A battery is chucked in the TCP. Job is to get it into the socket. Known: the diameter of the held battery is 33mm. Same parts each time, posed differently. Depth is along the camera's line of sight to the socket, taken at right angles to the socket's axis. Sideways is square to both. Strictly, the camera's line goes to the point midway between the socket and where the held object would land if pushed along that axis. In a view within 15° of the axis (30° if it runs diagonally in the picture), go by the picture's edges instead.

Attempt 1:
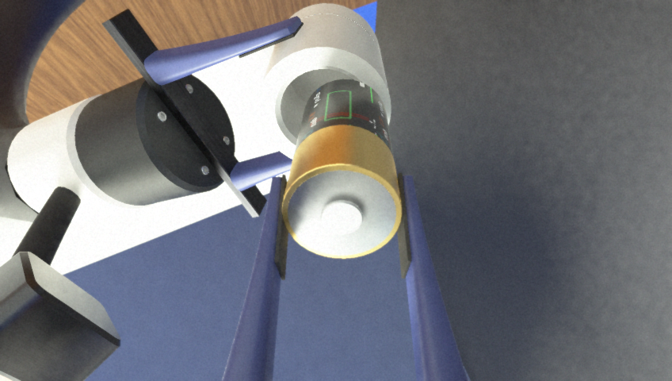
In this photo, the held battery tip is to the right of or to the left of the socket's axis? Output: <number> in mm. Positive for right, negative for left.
8.2
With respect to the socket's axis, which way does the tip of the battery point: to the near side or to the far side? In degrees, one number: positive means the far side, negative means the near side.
5
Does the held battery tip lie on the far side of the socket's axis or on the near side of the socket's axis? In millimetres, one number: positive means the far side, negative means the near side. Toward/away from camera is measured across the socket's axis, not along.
1.5
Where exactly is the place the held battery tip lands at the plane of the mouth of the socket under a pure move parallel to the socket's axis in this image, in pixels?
(344, 117)
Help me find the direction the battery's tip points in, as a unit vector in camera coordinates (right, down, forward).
[0.02, -0.60, 0.80]

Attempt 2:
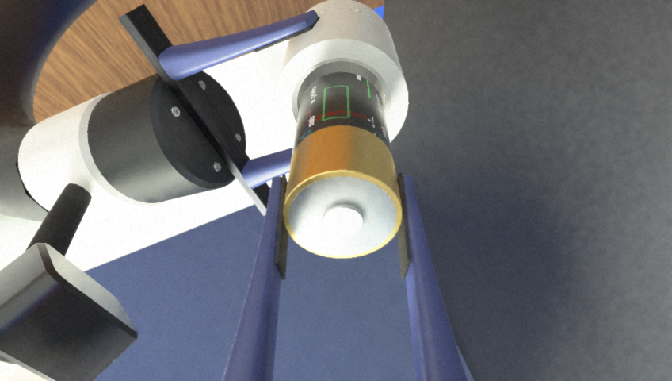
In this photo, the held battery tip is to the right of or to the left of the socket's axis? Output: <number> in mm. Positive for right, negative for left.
0.0
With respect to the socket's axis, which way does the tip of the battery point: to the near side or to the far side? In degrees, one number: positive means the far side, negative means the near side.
0
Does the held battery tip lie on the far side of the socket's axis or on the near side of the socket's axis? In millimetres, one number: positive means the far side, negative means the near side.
0.8
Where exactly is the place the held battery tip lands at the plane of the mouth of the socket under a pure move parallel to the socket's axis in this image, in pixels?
(341, 109)
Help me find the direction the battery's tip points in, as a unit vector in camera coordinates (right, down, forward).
[-0.01, -0.65, 0.76]

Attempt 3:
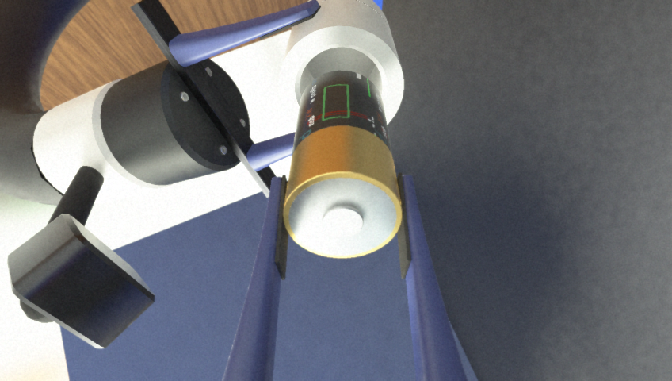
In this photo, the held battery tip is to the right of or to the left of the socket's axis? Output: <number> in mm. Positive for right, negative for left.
0.0
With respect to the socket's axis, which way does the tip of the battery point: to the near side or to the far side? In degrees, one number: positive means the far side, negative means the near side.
0
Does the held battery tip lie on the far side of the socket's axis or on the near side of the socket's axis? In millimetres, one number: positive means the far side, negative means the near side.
0.0
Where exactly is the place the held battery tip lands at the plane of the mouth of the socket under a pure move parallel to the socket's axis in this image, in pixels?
(341, 90)
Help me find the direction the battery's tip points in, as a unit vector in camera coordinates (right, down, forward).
[-0.01, -0.66, 0.75]

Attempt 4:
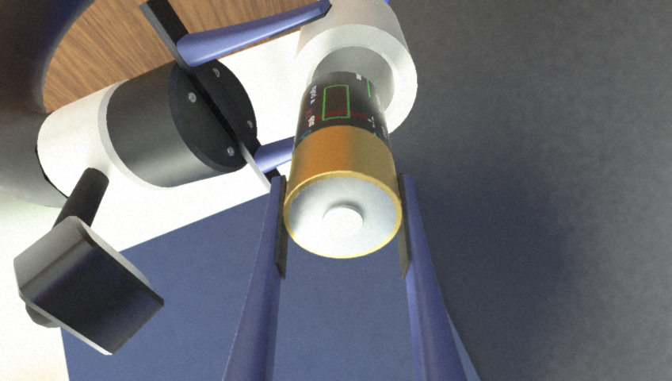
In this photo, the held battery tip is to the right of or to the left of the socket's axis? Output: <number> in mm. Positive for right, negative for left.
-5.1
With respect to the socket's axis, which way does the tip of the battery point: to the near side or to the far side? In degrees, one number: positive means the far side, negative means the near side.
0
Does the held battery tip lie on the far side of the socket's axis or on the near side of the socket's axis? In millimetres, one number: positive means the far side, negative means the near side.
1.7
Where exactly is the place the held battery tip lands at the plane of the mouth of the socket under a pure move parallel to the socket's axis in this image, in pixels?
(341, 95)
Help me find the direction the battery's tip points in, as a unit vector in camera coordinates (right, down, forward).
[-0.01, -0.66, 0.75]

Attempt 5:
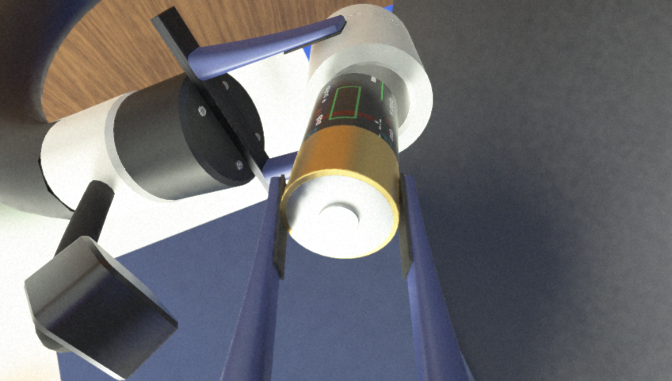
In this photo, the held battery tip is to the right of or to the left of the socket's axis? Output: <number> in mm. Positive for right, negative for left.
-5.2
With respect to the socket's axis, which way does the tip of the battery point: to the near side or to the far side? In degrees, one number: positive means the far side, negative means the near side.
1
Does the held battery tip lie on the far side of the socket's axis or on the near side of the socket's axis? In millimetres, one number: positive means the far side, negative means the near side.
-3.0
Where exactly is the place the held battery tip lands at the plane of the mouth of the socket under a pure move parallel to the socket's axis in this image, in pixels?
(355, 103)
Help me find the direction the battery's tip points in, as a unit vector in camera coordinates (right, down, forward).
[0.10, -0.64, 0.76]

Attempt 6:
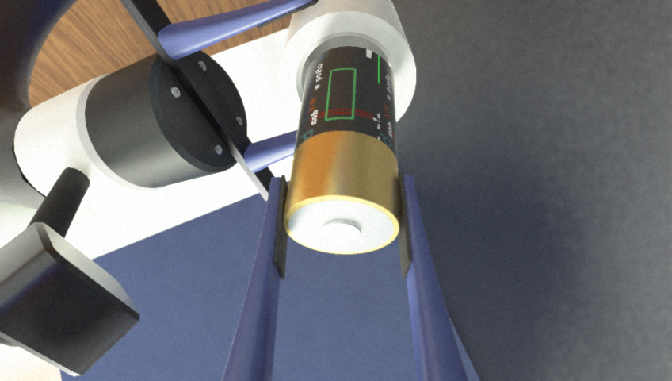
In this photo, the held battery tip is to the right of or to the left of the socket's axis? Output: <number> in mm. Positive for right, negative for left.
1.0
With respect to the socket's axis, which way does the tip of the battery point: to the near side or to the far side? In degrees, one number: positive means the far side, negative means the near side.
-15
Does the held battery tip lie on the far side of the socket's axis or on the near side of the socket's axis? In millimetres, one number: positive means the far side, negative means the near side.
-2.7
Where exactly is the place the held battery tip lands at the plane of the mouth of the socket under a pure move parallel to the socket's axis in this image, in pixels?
(349, 77)
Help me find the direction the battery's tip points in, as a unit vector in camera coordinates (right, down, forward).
[0.05, -0.83, 0.55]

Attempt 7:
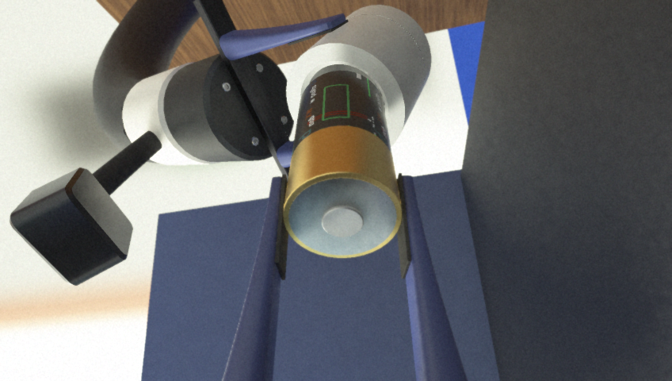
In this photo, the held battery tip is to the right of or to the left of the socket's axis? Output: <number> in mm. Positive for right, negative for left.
0.2
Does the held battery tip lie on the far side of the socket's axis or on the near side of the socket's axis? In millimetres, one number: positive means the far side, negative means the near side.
-5.4
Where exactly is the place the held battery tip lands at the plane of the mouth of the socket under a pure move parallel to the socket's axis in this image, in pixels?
(350, 99)
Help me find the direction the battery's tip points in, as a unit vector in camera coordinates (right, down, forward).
[-0.01, -0.66, 0.75]

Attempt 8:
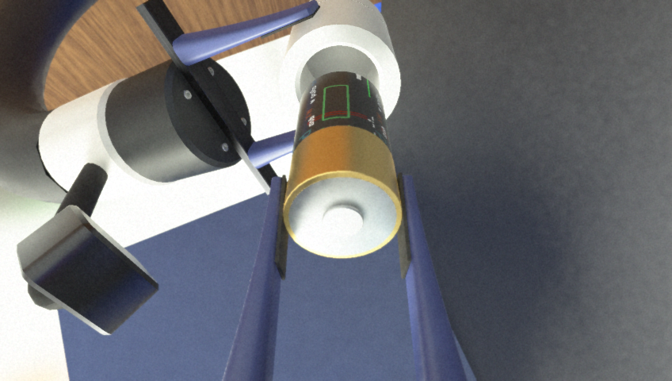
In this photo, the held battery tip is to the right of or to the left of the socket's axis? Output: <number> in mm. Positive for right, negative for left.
0.5
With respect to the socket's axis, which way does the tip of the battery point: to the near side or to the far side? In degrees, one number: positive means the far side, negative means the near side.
0
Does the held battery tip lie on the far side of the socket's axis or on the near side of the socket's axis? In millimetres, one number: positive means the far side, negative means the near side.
-0.7
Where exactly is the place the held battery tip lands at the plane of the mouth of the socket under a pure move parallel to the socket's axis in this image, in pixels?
(341, 86)
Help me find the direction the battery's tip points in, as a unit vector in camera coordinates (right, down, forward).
[-0.01, -0.66, 0.75]
